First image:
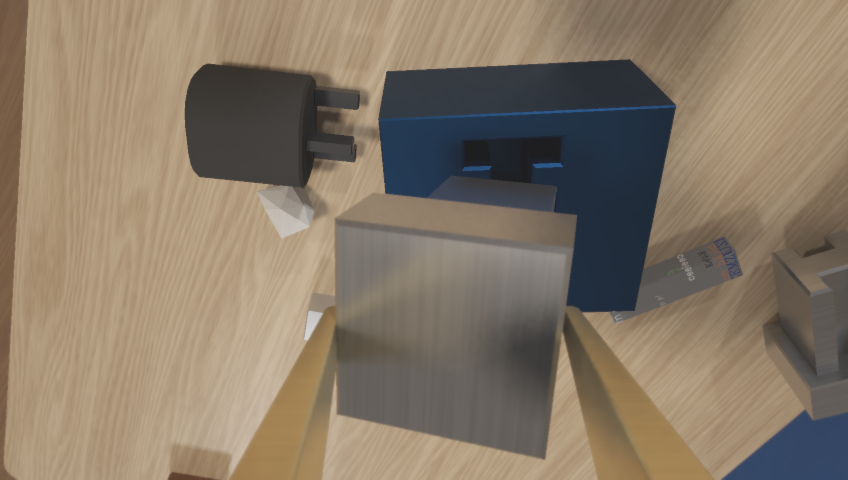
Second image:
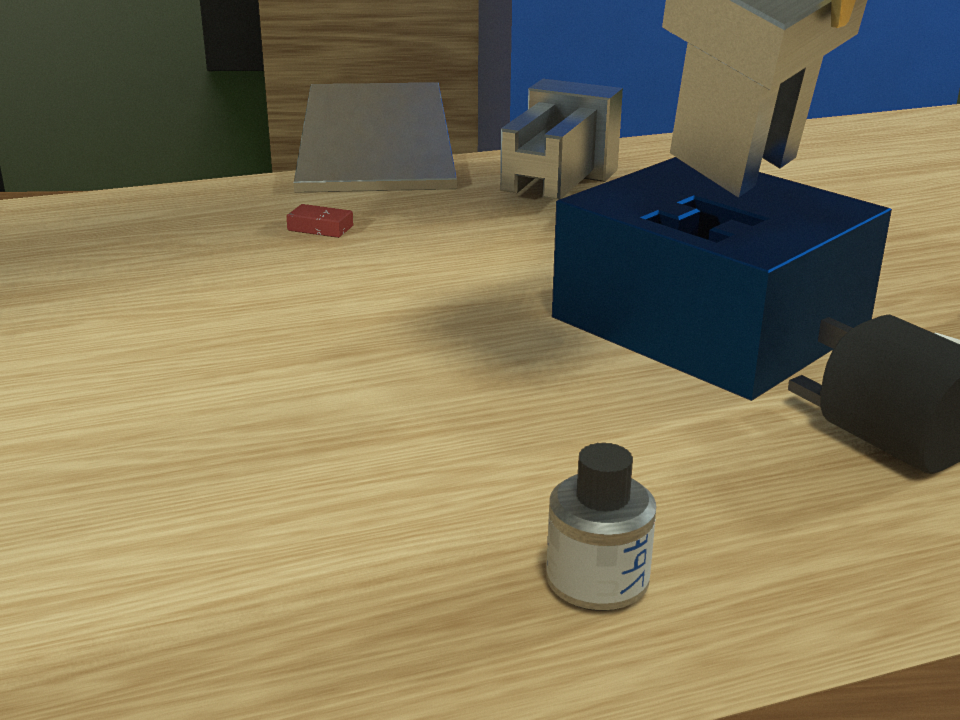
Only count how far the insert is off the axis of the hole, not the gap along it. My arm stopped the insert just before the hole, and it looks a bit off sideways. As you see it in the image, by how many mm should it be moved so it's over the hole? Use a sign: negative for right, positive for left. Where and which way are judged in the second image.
+7.2 mm
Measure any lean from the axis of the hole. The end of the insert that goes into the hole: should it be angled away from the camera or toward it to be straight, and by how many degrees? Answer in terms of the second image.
Toward the camera, 21.1°
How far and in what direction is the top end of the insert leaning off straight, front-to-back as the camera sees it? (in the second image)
21.1° toward the camera
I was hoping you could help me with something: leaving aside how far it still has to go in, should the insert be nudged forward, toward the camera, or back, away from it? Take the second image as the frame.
back
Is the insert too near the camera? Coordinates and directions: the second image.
Yes
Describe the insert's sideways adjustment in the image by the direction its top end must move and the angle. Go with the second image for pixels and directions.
Left, 4.3°
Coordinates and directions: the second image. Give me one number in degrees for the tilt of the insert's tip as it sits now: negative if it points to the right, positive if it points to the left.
+4.3°
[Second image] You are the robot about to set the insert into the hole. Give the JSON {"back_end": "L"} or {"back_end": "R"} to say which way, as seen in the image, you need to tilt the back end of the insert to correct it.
{"back_end": "L"}
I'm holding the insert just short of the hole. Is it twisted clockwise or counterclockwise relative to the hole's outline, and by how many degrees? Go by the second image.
Clockwise, 3.0 degrees.
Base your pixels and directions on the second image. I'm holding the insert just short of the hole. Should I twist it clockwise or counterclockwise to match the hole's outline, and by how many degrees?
Counterclockwise, 3.0 degrees.
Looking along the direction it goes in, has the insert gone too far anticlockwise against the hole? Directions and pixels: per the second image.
No
